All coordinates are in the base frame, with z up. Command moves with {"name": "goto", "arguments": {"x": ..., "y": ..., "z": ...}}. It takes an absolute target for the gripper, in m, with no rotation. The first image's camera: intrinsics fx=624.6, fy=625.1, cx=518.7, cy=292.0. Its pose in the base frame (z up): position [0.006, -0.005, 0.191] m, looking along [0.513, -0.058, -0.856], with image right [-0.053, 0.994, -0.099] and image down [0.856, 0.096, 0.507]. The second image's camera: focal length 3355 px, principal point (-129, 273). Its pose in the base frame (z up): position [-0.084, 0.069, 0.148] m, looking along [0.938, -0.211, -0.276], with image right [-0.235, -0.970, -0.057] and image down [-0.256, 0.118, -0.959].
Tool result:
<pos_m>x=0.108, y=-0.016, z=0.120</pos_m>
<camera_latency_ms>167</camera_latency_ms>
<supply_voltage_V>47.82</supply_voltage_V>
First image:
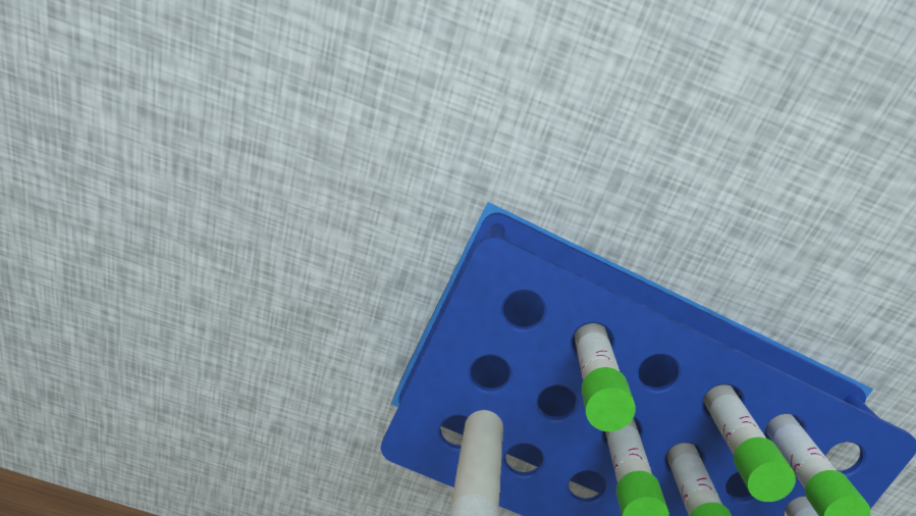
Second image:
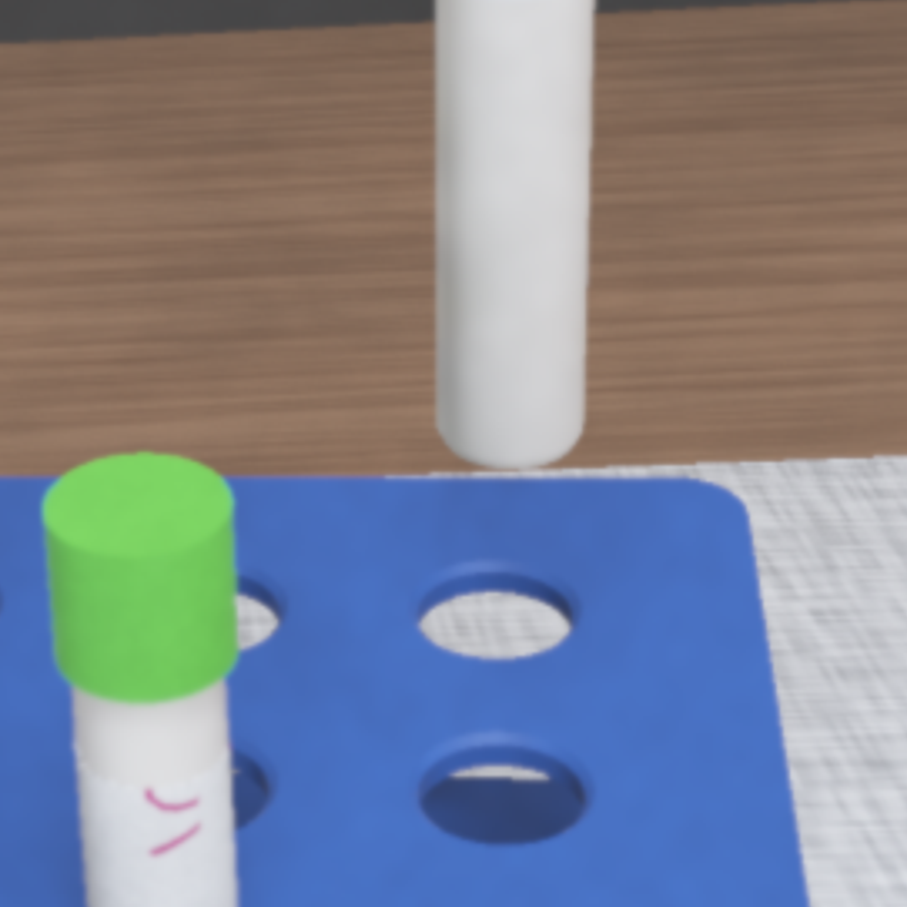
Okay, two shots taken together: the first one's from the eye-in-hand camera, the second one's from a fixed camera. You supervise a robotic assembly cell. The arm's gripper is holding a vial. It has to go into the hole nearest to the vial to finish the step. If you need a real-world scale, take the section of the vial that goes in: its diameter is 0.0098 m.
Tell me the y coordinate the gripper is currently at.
-0.016 m
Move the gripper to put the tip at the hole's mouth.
{"name": "goto", "arguments": {"x": 0.115, "y": -0.018, "z": 0.090}}
